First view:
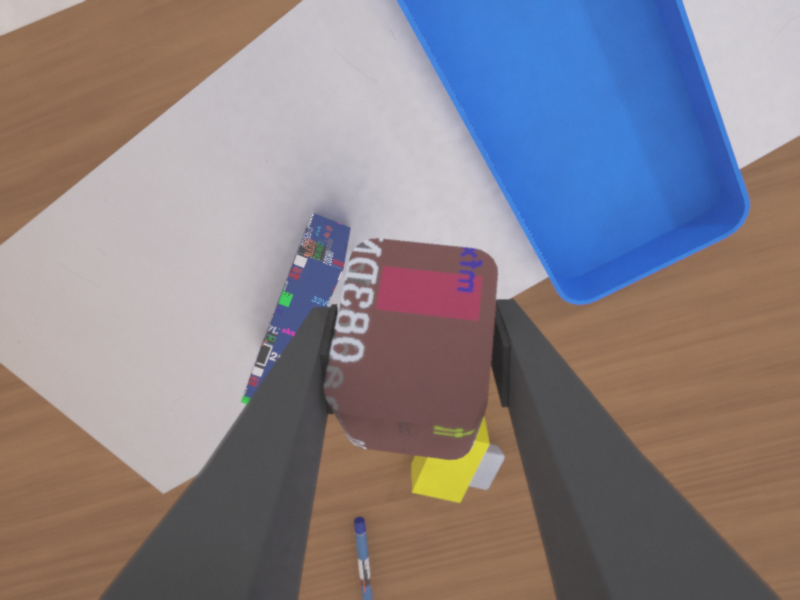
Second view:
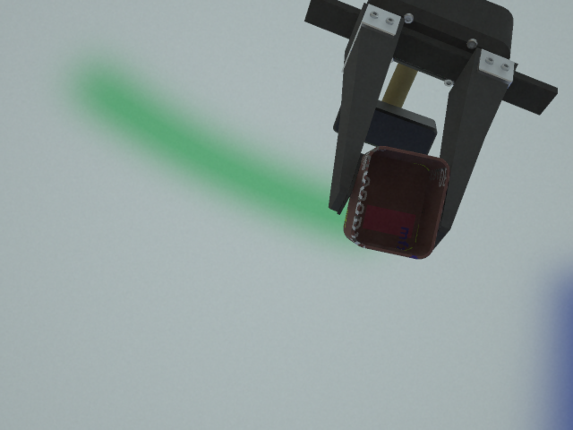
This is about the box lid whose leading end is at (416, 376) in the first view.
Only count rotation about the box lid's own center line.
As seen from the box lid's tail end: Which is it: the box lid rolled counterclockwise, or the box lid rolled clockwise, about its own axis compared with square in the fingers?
clockwise
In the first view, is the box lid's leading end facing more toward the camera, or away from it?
away
